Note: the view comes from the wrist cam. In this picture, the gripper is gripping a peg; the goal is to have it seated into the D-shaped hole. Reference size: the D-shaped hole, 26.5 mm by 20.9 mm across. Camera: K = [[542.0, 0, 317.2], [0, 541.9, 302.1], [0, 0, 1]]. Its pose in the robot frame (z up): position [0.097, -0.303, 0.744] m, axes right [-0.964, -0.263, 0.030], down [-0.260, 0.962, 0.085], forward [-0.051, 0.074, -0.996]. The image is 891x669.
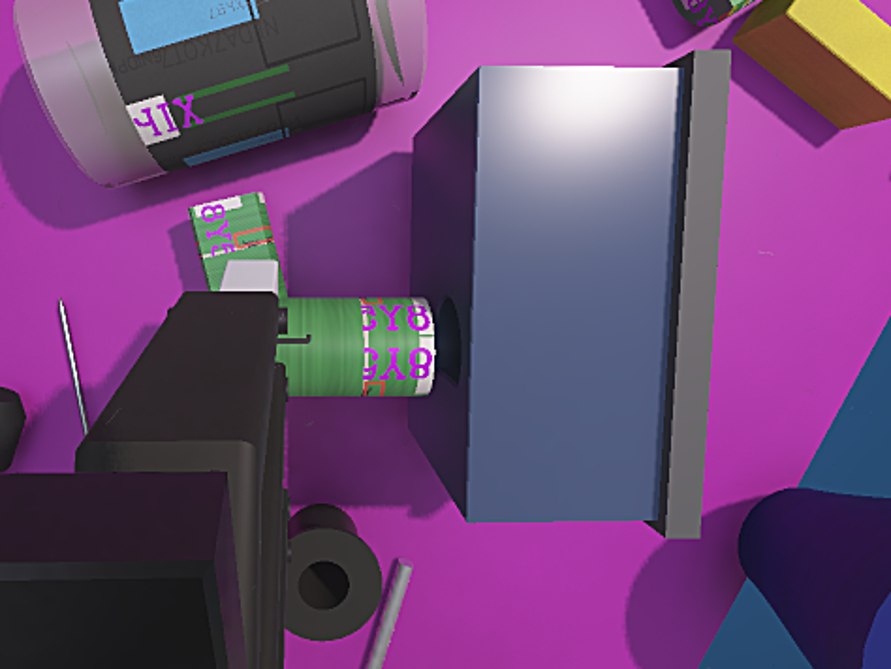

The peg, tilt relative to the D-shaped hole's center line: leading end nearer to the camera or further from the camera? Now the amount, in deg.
0 degrees
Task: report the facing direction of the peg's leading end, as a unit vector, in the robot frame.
[-0.97, -0.26, 0.00]
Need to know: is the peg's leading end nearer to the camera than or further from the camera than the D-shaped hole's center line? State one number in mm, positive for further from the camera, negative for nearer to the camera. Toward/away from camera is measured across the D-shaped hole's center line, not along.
0.0
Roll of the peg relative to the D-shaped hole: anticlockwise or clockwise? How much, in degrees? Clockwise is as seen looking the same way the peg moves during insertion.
Clockwise, 26 degrees
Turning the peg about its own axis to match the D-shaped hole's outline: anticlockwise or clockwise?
Anticlockwise
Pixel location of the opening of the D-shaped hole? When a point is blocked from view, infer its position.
(445, 347)
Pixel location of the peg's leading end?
(422, 347)
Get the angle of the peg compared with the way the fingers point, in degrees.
90 degrees
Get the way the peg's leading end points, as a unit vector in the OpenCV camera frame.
[1.00, 0.00, 0.03]
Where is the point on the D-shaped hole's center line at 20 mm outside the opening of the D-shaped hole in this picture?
(370, 347)
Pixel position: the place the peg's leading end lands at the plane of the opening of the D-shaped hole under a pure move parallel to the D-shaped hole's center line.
(445, 347)
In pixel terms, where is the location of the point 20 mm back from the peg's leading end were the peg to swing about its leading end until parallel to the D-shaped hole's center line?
(347, 347)
